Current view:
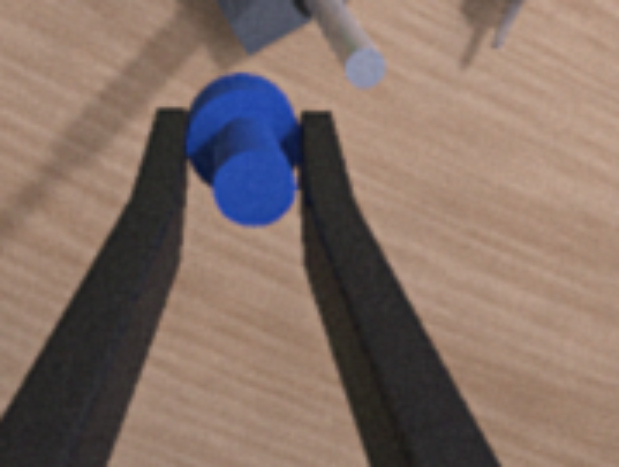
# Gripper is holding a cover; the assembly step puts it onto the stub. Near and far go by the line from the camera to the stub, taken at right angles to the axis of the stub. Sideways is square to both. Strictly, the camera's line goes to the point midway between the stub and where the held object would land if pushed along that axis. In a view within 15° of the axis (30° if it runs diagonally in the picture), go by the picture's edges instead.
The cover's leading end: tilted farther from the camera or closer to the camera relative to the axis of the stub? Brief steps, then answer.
If it were straight, the cover would be seen about 20° from end-on
It's seen about 17° from end-on
Its rear end leans 20 - 17 = 3° closer to the camera, so its leading end points farther from the camera
So: farther

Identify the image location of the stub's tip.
[365, 68]

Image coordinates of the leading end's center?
[240, 124]

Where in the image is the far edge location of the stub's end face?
[372, 86]

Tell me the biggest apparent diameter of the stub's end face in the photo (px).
42 px

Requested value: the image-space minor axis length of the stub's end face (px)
39 px

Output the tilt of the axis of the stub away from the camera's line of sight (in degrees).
20°

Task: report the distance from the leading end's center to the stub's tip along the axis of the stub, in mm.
12.3 mm

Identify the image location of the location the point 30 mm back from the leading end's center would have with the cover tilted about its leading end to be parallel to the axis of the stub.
[253, 192]

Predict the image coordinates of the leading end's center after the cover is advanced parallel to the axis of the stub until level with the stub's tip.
[236, 102]
